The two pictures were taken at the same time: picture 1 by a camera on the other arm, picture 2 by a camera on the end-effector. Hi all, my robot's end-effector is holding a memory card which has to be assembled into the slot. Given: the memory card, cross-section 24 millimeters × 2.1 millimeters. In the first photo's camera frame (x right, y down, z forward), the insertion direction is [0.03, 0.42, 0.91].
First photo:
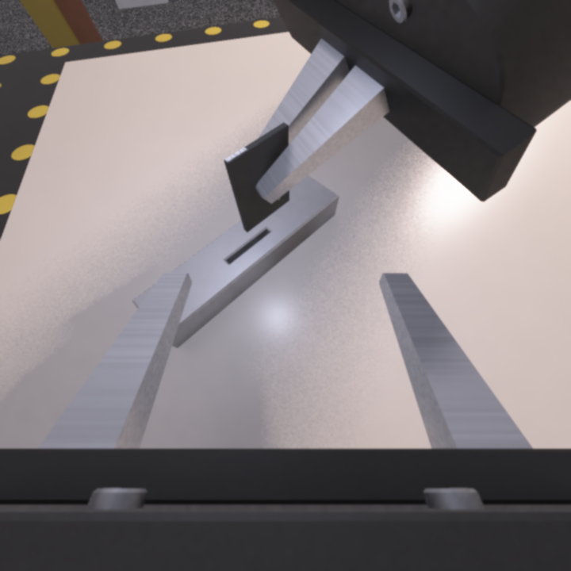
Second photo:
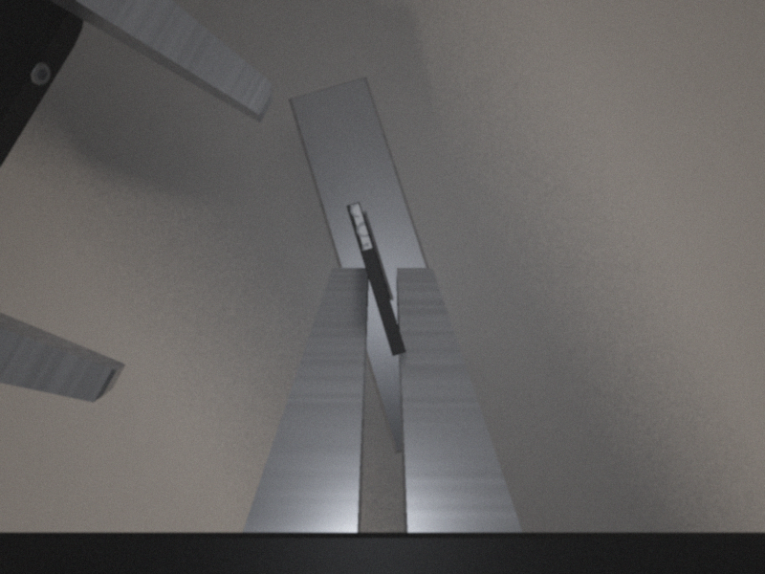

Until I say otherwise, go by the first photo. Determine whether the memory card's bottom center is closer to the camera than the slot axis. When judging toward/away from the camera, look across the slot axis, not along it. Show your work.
Bottom at (267, 215), slot at (248, 244)
Gap along the axis ≈ 11.7 mm
Pushed straight in, it lands at (269, 232)
Its miss has a component of 8.2 px farther from the camera
Scale that way ≈ 1.78 px/mm
Offset = 8.2 / 1.78 = 4.6 mm
Answer: no
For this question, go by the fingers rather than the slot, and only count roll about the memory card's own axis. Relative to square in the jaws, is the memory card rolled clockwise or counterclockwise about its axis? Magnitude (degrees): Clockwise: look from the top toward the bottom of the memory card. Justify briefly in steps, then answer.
Across its bottom, its midline runs from (245, 231) to (287, 199)
Square in the fingers, that would run from (241, 225) to (292, 204)
So it's rolled about 17° counterclockwise
Answer: 17° counterclockwise
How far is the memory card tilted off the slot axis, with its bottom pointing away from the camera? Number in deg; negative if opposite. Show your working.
If it were straight, the memory card would be seen about 42° from end-on
It's seen about 42° from end-on
Its top leans 42 - 42 = 0°
Answer: 0
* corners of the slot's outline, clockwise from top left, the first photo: (225, 259), (266, 227), (270, 230), (229, 263)
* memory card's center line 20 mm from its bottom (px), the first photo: (261, 175)
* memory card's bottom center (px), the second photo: (378, 295)
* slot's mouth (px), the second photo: (372, 256)
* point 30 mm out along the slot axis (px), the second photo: (368, 226)
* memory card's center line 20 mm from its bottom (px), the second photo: (376, 285)
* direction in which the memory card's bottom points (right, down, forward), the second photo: [0.00, 0.11, 0.99]
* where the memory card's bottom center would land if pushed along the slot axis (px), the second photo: (378, 299)
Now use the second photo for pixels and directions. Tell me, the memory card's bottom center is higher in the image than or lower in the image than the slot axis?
lower
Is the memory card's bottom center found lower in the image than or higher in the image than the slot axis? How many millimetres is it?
11.7 mm lower
